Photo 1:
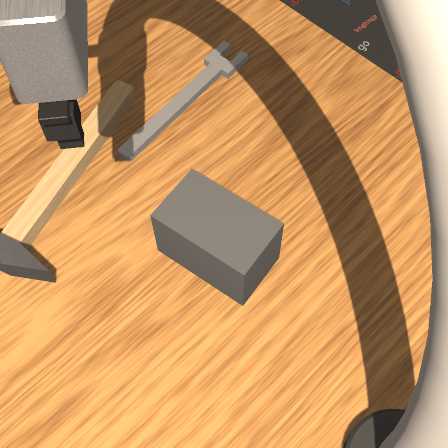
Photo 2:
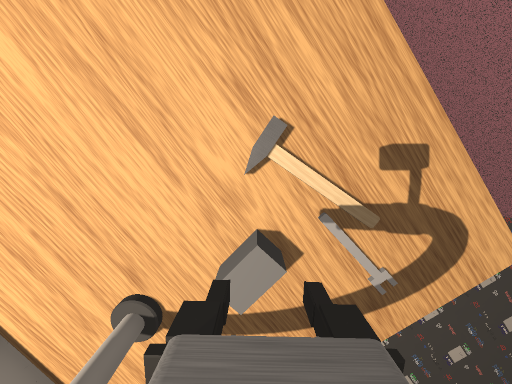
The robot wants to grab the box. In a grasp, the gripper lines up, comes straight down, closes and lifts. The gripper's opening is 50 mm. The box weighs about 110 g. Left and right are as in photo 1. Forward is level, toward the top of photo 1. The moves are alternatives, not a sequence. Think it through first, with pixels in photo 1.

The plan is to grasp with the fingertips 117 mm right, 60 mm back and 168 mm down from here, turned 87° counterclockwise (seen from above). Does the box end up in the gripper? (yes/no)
Open fingertips: (211, 286) and (268, 282)
Their height above the table: 50 mm
Way in: clear.
The fingers overlap it by 19 mm from their tips.
They meet a corner or a slope.
That's too steep for friction to hold.
Answer: no

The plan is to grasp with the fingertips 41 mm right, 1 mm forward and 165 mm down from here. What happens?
Open fingertips: (155, 199) and (158, 246)
Their height above the table: 53 mm
Way in: clear.
The fingers overlap it by 16 mm from their tips.
They meet a corner or a slope.
That's too steep for friction to hold.
Answer: It slips out as the fingers close.
